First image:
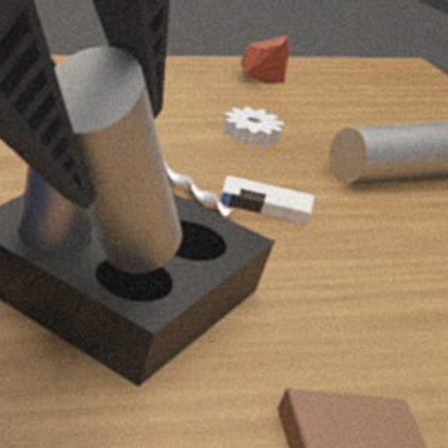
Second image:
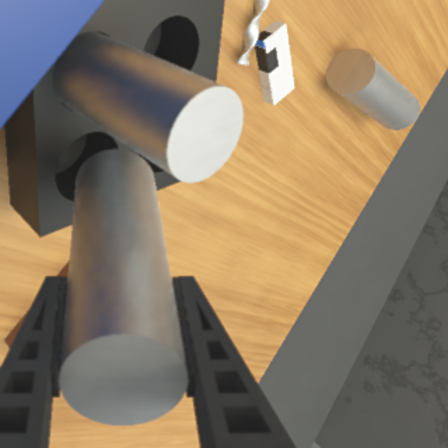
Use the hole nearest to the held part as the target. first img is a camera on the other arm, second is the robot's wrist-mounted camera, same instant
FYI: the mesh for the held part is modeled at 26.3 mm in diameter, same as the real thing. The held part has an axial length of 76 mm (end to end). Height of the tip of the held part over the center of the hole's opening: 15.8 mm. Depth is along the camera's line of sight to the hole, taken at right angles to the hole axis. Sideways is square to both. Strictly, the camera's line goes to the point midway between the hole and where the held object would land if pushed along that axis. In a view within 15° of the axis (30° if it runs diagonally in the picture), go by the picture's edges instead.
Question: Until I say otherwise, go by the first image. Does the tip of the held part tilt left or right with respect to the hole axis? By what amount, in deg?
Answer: 16° right
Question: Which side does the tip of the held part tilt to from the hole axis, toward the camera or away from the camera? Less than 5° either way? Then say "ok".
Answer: away
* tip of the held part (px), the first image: (141,238)
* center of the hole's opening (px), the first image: (134,277)
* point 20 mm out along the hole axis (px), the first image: (146,229)
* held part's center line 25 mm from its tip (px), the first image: (127,198)
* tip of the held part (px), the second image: (115,184)
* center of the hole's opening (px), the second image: (88,167)
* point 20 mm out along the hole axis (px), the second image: (122,193)
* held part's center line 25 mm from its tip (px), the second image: (117,229)
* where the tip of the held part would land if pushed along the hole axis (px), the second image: (89,164)
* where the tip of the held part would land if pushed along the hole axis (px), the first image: (131,276)
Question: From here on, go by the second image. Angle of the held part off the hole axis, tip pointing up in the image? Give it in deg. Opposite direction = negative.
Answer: +24
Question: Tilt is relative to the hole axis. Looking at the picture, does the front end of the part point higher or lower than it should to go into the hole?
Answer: higher
